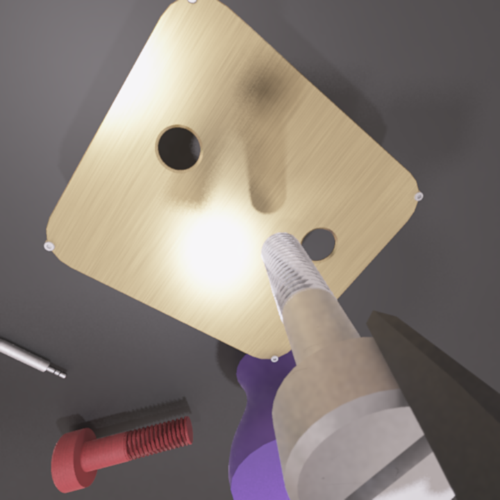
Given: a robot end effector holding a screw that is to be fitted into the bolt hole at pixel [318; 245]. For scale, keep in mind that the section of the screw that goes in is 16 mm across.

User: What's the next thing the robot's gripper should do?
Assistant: Tilt the screw's back end 2° right and 2° down in the image, pivoting on its leading end. Shift the screw 25.6 mm right and 11.6 mm down in the image. Then guide it straight in.

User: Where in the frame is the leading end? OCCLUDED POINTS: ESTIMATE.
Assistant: [280, 250]

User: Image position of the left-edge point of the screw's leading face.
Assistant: [262, 251]

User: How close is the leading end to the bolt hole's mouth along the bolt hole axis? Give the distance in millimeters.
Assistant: 27.4 mm

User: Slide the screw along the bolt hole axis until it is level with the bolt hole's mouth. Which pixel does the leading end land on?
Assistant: [267, 226]

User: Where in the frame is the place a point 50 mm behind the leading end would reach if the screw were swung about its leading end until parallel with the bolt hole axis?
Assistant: [323, 330]
